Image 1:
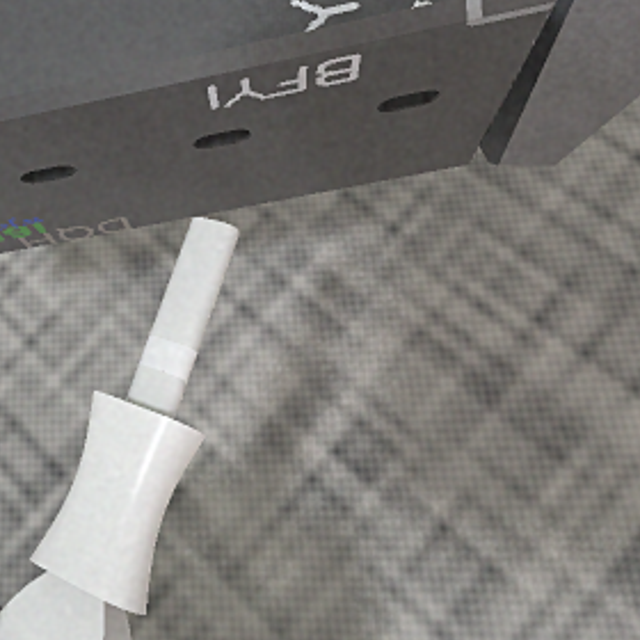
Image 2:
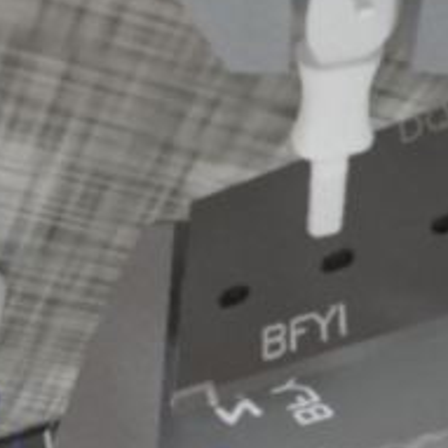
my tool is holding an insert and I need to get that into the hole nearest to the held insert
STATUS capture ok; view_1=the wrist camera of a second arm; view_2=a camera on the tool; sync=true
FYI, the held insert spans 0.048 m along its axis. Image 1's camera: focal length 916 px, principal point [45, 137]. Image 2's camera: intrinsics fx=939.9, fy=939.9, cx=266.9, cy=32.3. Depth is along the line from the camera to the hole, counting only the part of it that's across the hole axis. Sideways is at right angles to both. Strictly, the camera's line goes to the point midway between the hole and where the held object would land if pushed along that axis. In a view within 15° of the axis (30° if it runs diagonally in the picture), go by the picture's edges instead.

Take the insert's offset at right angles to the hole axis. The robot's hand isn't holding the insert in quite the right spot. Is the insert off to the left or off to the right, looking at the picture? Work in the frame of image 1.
It's off to the left.
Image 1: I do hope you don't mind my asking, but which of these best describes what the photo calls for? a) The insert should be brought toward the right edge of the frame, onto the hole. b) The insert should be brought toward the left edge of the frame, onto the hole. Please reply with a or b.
a
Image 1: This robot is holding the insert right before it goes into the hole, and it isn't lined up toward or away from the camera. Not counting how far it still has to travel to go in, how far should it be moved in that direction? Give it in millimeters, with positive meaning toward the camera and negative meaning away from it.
-0.9 mm
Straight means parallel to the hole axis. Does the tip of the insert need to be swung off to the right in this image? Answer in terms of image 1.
No.
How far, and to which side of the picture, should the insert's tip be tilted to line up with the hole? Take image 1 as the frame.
30° to the left
